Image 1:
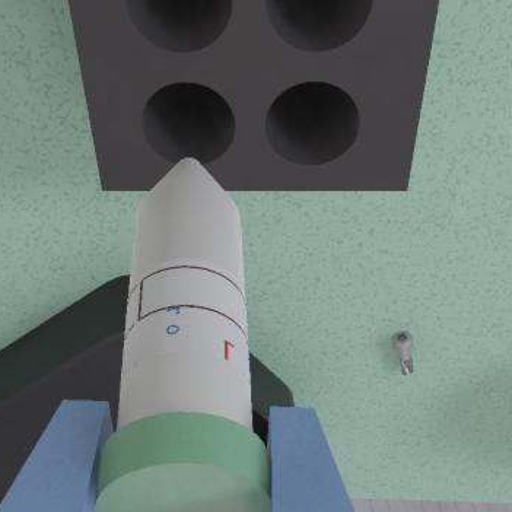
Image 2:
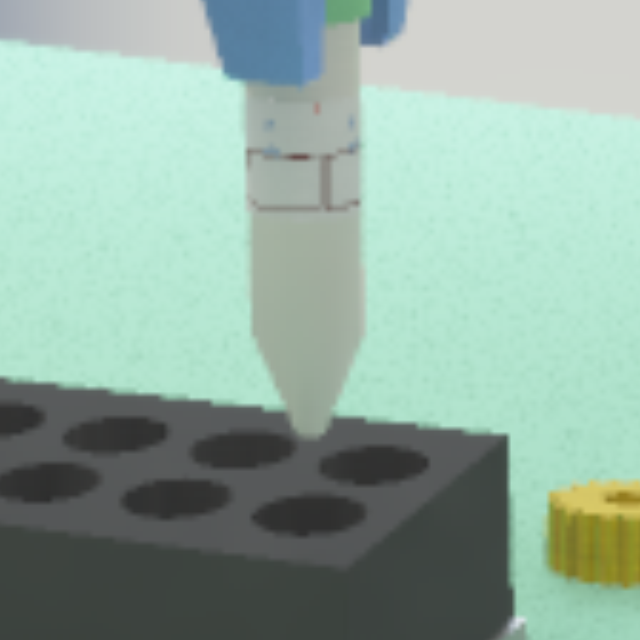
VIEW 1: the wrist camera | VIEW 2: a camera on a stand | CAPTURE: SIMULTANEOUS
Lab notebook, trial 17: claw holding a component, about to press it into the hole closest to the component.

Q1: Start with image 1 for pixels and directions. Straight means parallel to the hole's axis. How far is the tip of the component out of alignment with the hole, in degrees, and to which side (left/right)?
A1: 3.3 degrees, left
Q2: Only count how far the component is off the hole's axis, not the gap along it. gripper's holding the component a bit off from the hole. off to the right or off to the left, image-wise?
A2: to the right
